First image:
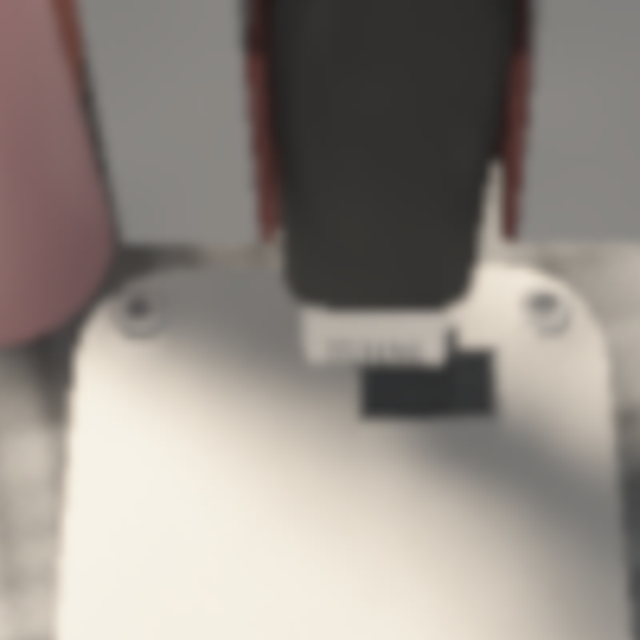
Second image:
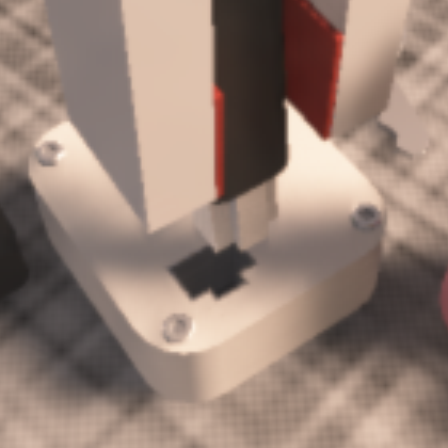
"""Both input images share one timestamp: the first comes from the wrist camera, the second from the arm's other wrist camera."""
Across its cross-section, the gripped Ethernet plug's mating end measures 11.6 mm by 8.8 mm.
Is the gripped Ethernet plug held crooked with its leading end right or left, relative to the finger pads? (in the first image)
left

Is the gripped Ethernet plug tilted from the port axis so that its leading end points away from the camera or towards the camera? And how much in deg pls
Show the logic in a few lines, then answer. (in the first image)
If it were straight, the gripped Ethernet plug would be seen about 32° from end-on
It's seen about 29° from end-on
Its upper end leans 32 - 29 = 3° towards the camera, so its leading end points away from the camera
Final answer: away, 3°
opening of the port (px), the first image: [428, 382]
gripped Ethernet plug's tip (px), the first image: [374, 329]
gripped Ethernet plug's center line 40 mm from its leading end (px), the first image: [390, 44]
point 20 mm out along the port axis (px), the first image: [436, 258]
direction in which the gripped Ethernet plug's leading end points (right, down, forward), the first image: [-0.06, 0.51, 0.86]
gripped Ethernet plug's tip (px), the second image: [236, 221]
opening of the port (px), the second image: [211, 265]
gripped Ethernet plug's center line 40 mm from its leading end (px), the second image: [214, 31]
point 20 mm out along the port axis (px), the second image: [206, 193]
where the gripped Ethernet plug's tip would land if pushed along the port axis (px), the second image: [237, 252]
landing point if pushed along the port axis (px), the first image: [373, 381]

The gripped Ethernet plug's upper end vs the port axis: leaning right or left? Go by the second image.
left

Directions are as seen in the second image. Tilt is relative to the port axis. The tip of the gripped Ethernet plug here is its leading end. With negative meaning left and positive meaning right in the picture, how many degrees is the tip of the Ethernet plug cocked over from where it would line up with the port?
3°
